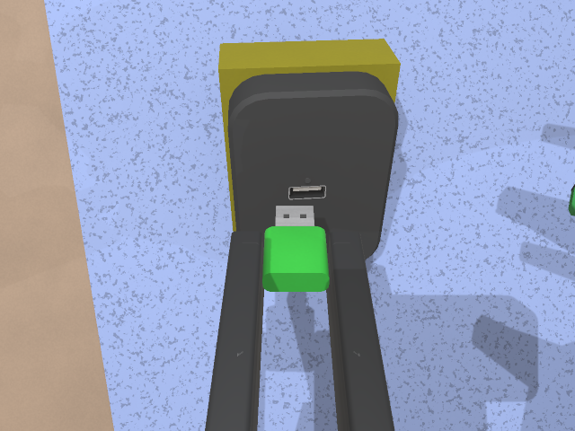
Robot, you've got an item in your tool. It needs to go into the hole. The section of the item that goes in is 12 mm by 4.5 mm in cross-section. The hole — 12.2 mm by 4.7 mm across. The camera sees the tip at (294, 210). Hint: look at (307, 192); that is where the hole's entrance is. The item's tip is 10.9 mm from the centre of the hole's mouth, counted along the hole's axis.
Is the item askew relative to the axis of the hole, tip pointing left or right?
Right
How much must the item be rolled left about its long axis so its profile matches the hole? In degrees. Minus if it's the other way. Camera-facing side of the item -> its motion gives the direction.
0
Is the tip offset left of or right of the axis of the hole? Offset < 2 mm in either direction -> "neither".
Left
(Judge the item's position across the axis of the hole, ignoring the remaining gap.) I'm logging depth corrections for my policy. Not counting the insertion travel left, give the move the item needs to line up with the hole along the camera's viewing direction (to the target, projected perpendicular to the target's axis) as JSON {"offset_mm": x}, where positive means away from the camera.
{"offset_mm": 1.9}
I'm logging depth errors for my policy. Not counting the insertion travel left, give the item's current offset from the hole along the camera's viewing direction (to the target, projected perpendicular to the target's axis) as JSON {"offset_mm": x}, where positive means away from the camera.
{"offset_mm": -1.9}
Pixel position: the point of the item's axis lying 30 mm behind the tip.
(295, 277)
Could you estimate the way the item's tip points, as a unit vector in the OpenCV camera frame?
[0.00, -0.62, 0.78]
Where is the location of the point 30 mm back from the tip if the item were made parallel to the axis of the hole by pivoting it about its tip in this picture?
(304, 277)
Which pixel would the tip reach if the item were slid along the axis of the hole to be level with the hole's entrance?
(291, 190)
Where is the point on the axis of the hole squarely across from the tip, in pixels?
(311, 212)
